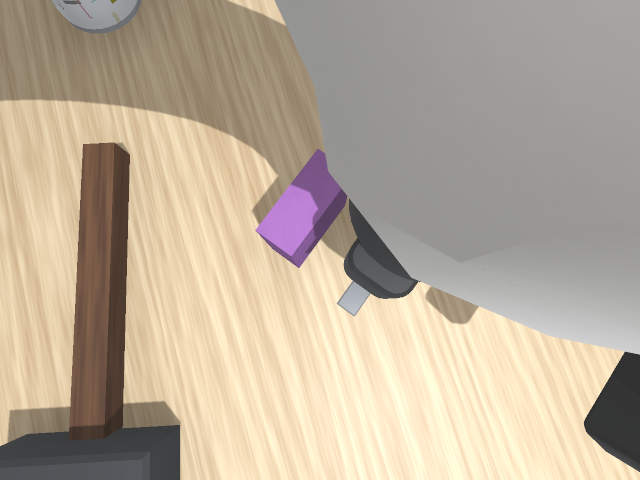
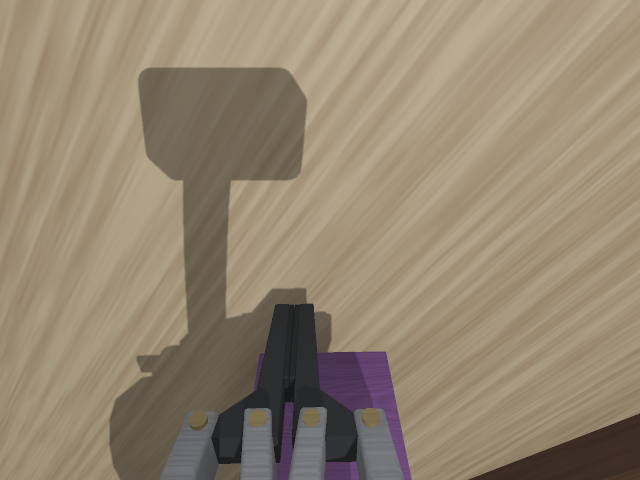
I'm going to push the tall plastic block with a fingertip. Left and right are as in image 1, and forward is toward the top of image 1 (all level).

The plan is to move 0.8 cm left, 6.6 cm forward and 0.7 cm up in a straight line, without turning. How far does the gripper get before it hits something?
About 4.2 cm
